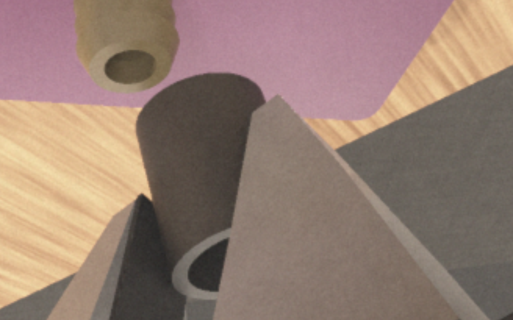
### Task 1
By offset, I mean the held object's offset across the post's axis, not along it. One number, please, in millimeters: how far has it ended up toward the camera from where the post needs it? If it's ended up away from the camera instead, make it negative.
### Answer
-8.3 mm

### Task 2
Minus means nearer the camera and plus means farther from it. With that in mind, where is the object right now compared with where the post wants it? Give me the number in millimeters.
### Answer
+8.3 mm

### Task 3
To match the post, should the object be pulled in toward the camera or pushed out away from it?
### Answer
Pulled in

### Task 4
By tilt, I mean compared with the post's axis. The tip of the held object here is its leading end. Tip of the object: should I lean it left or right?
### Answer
Right.

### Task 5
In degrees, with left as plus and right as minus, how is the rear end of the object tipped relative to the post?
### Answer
-6°

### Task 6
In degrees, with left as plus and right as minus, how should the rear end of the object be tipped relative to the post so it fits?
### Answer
+6°

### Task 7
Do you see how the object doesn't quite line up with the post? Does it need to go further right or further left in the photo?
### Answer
It needs to go further left.

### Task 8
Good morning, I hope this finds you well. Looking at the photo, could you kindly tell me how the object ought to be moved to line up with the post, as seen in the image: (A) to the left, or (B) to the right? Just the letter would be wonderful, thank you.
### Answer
A
